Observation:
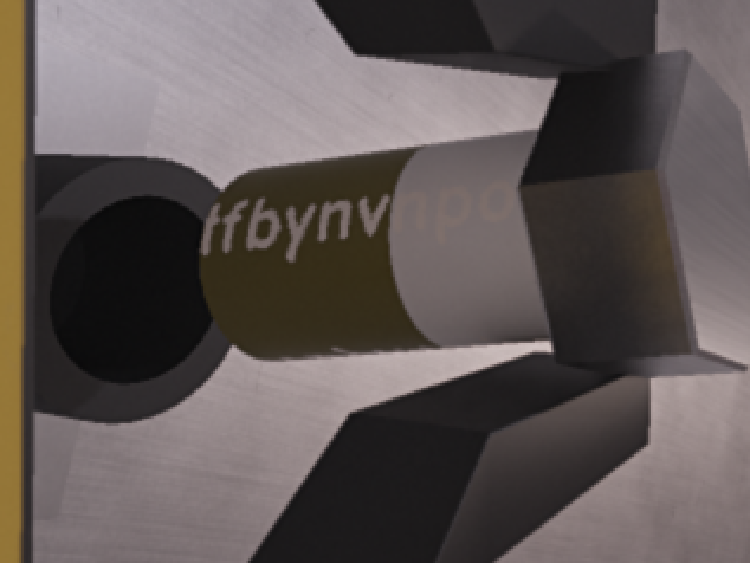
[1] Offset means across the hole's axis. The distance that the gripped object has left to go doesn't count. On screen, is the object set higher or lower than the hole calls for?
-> higher
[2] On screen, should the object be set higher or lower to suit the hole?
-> lower
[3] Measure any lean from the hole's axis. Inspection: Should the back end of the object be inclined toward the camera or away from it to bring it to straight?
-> The back end should be inclined 6° toward the camera.
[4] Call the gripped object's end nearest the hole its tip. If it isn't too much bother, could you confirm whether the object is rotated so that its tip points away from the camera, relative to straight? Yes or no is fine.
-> No
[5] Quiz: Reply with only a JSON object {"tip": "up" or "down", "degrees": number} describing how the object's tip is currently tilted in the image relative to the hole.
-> {"tip": "down", "degrees": 9}
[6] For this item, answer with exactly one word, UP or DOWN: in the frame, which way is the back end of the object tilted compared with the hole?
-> UP
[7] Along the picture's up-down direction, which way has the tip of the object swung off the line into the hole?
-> Downward
